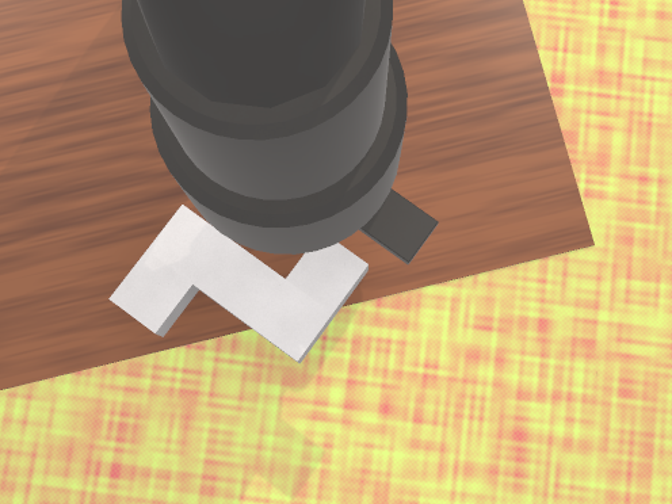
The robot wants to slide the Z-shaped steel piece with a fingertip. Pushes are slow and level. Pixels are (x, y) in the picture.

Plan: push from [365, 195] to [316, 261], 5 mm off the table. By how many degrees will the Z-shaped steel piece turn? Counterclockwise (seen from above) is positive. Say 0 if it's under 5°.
-8
